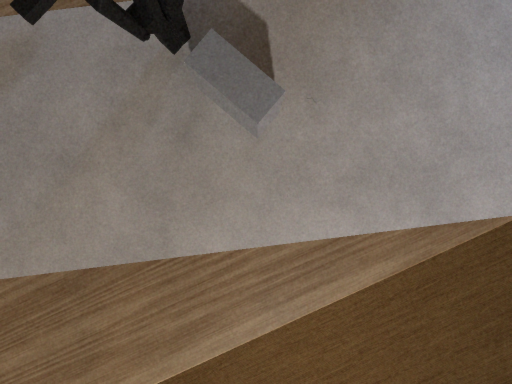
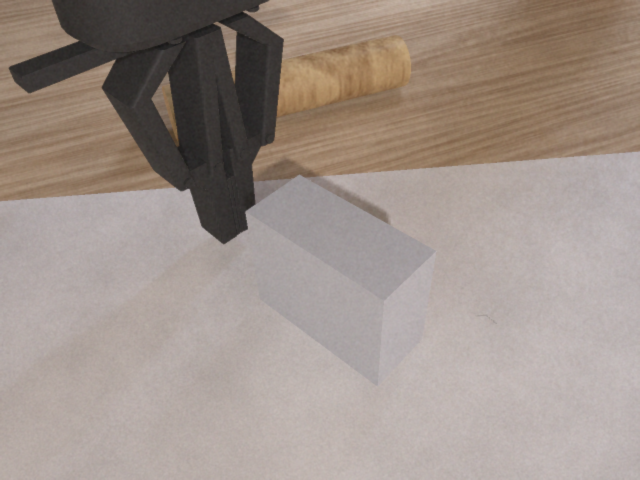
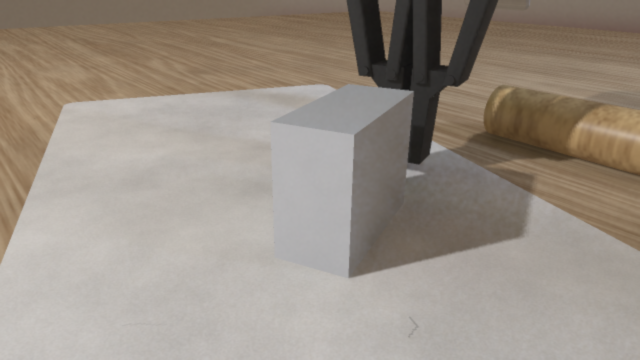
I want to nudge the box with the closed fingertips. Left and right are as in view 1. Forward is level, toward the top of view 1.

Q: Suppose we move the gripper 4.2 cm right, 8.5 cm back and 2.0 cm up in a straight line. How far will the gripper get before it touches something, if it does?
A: About 3.3 cm
